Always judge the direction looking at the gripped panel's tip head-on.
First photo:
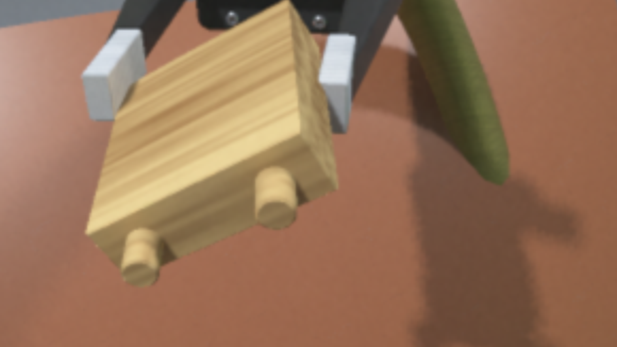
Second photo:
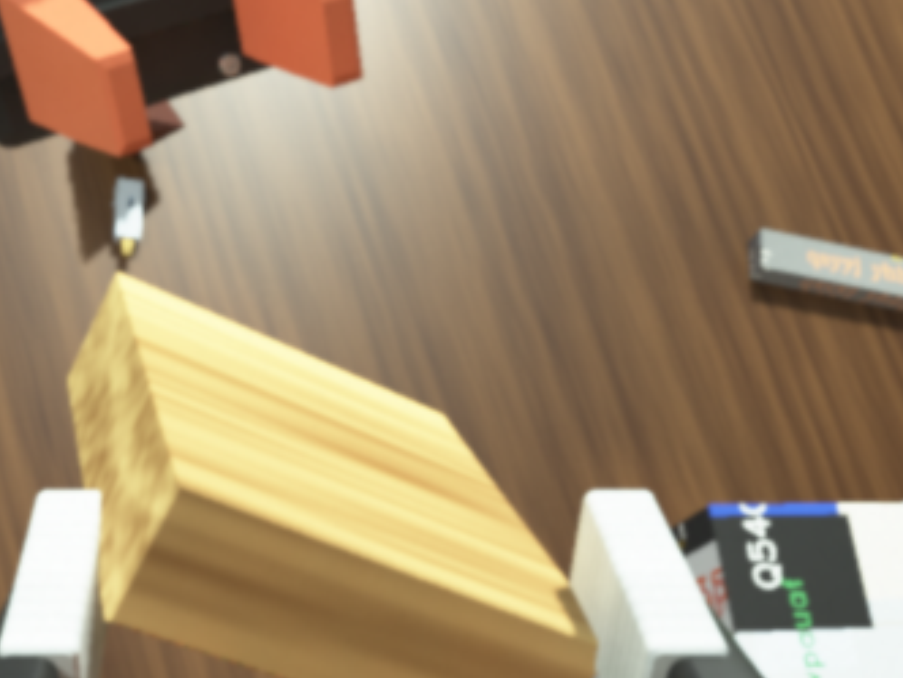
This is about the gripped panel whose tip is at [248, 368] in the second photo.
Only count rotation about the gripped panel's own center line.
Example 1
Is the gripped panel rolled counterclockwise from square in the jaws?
yes

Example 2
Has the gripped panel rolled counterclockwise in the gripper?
yes
